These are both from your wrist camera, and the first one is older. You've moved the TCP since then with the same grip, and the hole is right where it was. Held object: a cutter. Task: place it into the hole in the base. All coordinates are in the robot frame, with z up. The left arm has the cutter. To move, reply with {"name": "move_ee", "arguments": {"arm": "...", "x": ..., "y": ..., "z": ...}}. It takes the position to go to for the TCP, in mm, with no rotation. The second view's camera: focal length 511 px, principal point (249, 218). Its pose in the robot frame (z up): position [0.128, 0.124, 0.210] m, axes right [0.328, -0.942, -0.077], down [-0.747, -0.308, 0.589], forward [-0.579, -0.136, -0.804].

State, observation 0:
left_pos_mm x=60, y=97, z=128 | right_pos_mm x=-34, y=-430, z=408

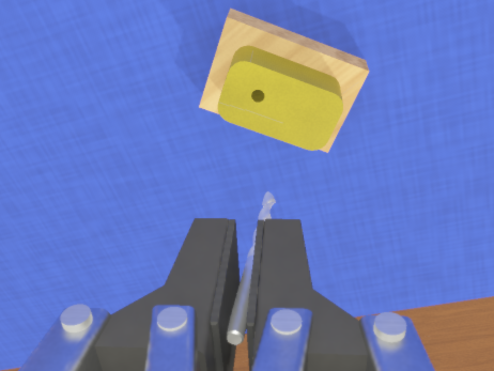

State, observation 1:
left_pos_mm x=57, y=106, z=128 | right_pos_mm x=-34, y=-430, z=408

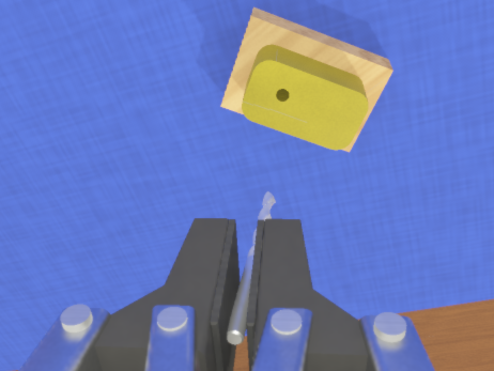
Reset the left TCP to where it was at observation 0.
{"name": "move_ee", "arguments": {"arm": "left", "x": 60, "y": 97, "z": 128}}
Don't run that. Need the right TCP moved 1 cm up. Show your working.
Now at x=-34, y=-430, z=408
Move by x=0, y=0, z=10
x: -34 + 0 = -34
y: -430 + 0 = -430
z: 408 + 10 = 418
So: {"name": "move_ee", "arguments": {"arm": "right", "x": -34, "y": -430, "z": 418}}
